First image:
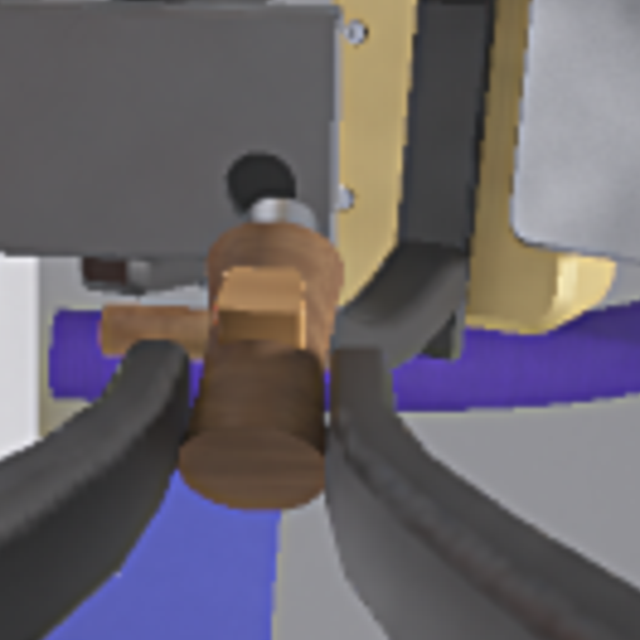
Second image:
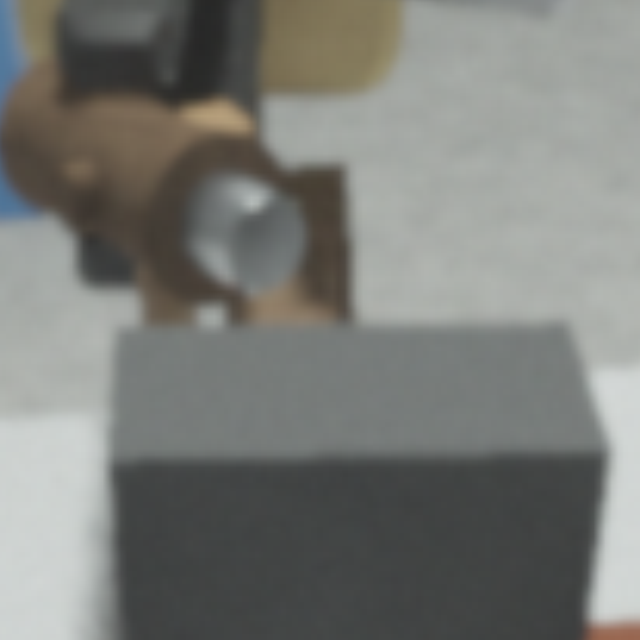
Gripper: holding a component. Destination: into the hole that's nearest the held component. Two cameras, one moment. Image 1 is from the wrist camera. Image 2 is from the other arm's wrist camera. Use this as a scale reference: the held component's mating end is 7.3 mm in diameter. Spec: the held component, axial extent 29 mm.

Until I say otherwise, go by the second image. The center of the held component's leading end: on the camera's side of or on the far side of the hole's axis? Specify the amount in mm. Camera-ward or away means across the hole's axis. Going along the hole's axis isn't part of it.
3 mm to the camera's side
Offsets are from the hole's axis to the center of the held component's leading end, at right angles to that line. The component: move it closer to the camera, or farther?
Farther
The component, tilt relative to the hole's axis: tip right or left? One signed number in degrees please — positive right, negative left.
34
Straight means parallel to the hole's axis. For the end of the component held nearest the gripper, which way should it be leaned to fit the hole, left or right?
right
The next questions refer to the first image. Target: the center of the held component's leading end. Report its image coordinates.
(281, 223)
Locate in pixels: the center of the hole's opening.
(260, 189)
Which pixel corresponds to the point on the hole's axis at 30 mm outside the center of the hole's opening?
(245, 250)
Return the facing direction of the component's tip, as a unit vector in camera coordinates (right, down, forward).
[0.06, -0.83, 0.56]
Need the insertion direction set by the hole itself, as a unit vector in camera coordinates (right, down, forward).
[-0.01, -0.38, 0.92]
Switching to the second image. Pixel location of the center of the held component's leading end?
(266, 246)
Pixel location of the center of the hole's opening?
(261, 447)
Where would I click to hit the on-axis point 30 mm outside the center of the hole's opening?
(251, 243)
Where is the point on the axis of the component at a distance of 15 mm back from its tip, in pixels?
(157, 186)
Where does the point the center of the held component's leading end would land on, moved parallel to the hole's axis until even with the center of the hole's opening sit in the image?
(277, 404)
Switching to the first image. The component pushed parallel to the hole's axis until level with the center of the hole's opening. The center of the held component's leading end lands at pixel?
(287, 180)
